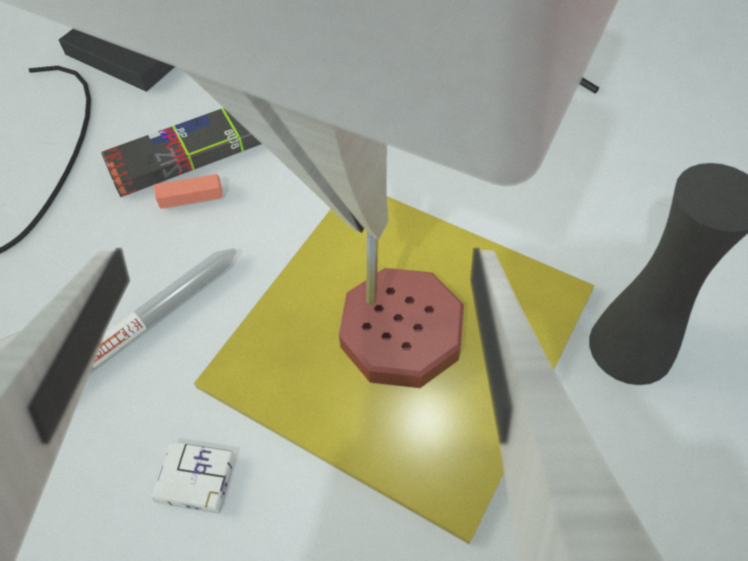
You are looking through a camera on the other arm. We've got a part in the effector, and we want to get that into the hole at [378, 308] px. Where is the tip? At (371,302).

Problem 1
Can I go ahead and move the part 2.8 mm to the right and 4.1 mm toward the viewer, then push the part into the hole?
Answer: No. That move goes the wrong way. Tilt the part's upper end 3° to the left and 12° toward the viewer, pivoting on its tip. Roll it 2° clockwise, as seen from its upper end. Move the part 2.8 mm to the right and 4.1 mm away from the viewer. Then guide it straight in.

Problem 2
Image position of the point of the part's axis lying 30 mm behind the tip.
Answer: (372,243)

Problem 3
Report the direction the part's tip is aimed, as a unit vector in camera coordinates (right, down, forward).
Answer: [-0.02, 0.71, 0.70]

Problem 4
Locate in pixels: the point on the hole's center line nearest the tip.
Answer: (378,292)

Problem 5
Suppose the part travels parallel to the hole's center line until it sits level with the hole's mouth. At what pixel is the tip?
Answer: (372,317)

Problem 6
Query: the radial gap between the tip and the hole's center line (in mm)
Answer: 5.0 mm
